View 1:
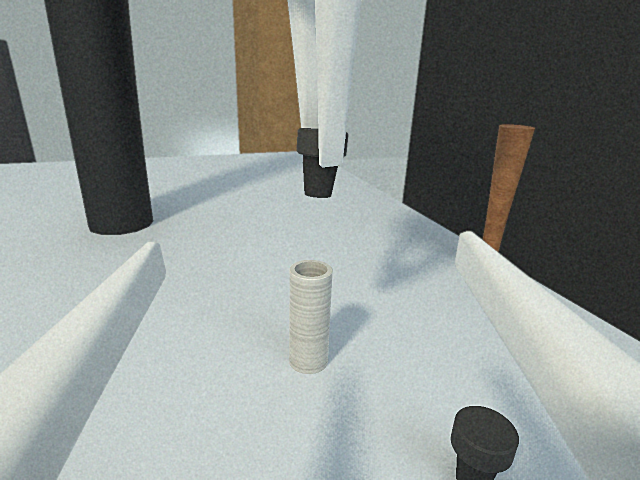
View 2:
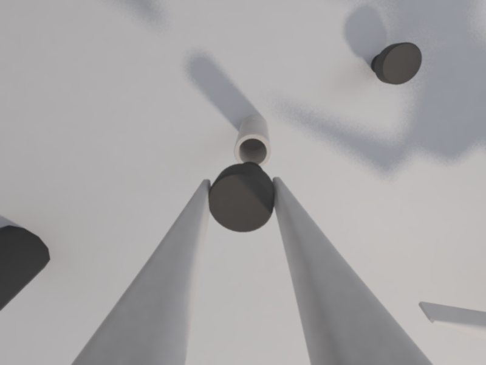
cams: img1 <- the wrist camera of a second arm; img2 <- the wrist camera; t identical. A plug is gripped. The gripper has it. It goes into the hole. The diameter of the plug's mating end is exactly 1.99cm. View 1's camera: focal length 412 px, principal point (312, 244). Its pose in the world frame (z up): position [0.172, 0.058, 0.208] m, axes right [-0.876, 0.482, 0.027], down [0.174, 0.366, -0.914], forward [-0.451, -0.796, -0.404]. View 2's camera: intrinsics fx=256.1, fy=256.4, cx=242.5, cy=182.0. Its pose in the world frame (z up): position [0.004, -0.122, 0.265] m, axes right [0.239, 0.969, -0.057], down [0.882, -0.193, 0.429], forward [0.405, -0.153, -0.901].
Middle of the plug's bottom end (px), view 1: (317, 195)
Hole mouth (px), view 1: (311, 268)
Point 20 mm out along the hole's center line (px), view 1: (311, 239)
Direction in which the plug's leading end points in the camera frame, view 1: [-0.08, 0.95, 0.31]
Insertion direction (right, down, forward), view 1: [-0.03, 0.91, 0.40]
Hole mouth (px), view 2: (252, 152)
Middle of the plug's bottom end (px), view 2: (249, 175)
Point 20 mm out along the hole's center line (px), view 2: (251, 162)
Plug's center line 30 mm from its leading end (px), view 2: (241, 198)
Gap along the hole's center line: 4.70 cm
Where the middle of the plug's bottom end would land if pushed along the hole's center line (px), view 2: (252, 148)
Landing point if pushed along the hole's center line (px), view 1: (315, 268)

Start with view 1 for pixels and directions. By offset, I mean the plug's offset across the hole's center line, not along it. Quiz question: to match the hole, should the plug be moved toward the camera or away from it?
Toward it

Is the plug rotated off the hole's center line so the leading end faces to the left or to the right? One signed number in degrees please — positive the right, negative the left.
-3

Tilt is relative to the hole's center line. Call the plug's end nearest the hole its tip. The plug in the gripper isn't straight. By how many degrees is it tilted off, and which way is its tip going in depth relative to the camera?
6°, tip toward the camera

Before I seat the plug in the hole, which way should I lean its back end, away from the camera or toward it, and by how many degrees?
Toward the camera, by 6 degrees.

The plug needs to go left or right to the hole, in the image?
Left
